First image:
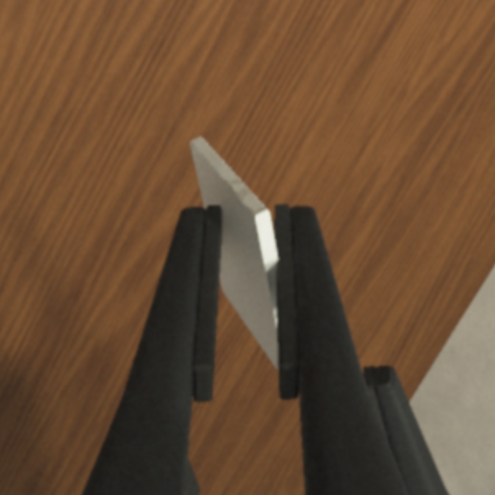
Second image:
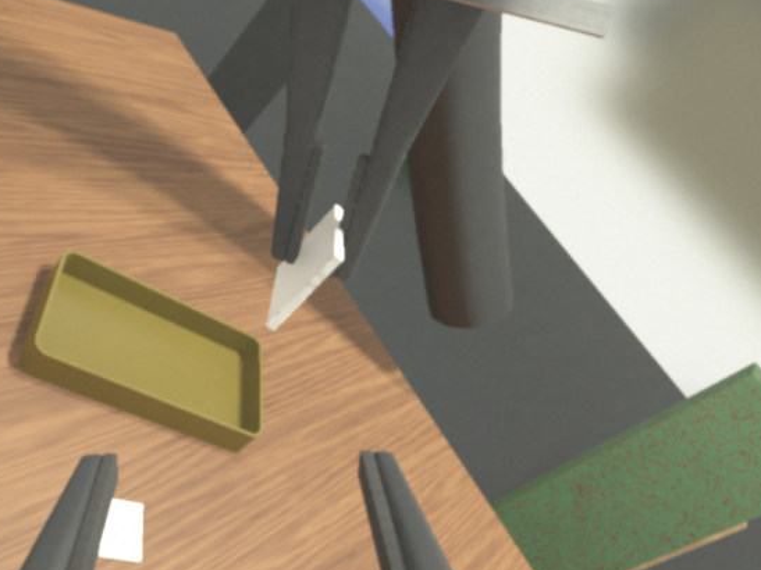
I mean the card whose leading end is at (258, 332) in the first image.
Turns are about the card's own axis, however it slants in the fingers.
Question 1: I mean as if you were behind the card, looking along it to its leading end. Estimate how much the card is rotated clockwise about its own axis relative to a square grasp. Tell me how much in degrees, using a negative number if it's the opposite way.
-27
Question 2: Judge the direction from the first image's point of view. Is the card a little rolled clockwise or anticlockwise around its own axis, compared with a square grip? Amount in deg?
27° anticlockwise
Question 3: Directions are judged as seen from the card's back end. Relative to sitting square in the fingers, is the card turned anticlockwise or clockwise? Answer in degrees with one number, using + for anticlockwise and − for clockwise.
+27
